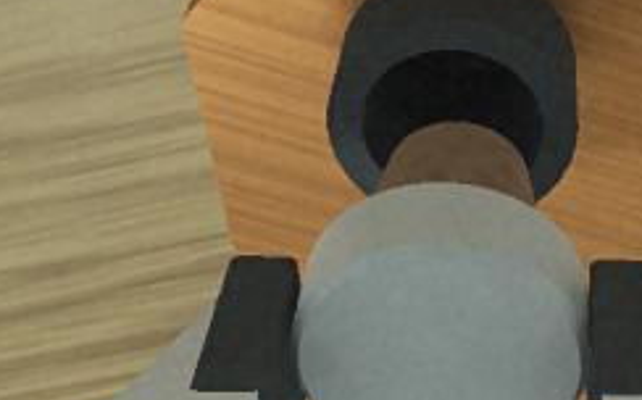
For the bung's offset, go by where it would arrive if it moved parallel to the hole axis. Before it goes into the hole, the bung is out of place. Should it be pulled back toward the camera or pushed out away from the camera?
Pulled back
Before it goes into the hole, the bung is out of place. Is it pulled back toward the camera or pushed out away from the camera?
Pushed out
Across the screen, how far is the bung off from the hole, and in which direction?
1.2 mm to the right
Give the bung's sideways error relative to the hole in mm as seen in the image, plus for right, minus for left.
+1.2 mm
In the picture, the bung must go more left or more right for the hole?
More left
